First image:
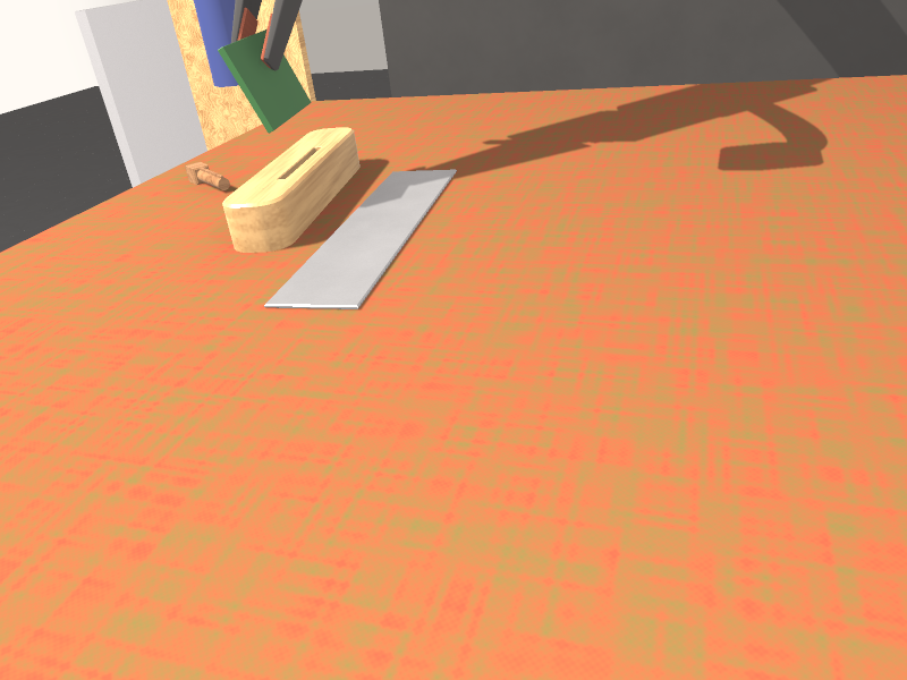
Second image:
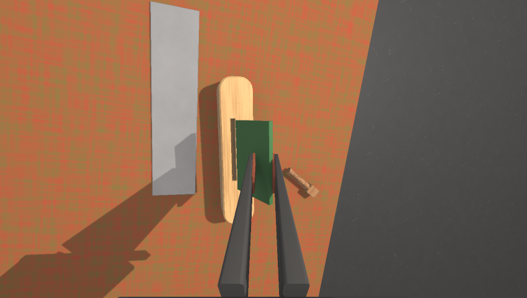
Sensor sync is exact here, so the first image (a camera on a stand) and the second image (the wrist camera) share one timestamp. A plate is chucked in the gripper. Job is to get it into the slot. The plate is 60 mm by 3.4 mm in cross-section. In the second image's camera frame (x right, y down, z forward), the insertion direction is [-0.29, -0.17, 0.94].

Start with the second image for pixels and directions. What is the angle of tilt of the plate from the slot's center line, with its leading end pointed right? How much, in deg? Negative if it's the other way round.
-21.2
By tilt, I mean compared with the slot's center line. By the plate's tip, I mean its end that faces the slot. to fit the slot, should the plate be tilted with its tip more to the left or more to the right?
right
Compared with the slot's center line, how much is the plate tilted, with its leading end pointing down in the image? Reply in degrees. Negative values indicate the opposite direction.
0.9
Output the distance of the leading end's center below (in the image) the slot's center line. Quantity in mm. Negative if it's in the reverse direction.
-0.1
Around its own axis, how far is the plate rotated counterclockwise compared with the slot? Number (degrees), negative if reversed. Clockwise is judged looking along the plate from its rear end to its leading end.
0.0
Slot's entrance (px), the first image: (300, 161)
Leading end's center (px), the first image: (291, 117)
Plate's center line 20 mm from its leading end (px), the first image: (270, 82)
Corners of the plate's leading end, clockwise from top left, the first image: (268, 133), (306, 105), (311, 102), (273, 130)
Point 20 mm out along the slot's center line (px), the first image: (293, 125)
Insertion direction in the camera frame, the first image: [0.10, 0.87, 0.49]
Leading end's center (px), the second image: (238, 155)
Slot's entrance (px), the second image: (233, 150)
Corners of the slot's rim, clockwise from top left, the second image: (230, 118), (234, 118), (236, 180), (232, 181)
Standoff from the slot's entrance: 24.4 mm
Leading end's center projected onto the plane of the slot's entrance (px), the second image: (233, 150)
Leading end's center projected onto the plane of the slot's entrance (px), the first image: (300, 161)
